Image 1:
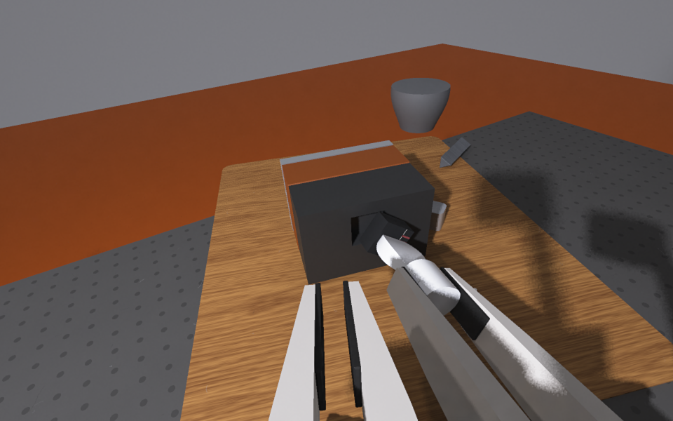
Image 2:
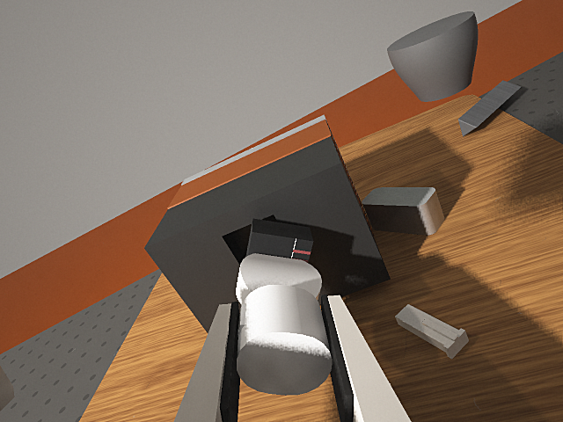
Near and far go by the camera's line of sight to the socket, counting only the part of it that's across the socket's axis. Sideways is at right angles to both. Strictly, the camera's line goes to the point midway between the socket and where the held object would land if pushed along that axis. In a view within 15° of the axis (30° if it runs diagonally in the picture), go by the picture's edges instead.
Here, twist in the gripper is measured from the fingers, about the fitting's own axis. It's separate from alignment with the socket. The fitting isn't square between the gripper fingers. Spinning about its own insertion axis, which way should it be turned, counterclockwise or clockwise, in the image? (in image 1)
counterclockwise

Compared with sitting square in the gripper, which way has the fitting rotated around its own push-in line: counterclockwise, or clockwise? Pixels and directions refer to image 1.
It has rotated clockwise, by 14.4 degrees.

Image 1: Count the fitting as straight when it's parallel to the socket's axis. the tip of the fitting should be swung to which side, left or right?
right

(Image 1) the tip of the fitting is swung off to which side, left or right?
left

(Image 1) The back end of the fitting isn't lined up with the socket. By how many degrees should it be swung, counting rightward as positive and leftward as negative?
-5.0°

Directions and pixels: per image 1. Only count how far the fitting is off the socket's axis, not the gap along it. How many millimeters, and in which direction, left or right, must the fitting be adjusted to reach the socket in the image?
7.3 mm, left

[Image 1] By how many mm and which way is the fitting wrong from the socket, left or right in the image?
7.3 mm right

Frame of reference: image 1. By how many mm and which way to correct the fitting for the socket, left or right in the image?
7.3 mm left
